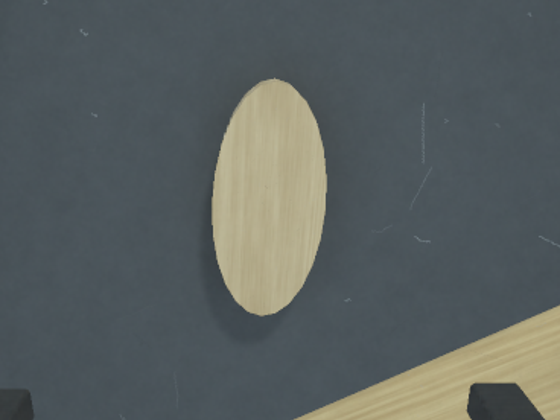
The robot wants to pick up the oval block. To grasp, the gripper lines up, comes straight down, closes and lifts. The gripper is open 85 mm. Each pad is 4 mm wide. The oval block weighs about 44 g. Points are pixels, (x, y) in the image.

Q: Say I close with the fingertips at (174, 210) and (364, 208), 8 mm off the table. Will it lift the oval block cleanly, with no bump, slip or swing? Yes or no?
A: Yes
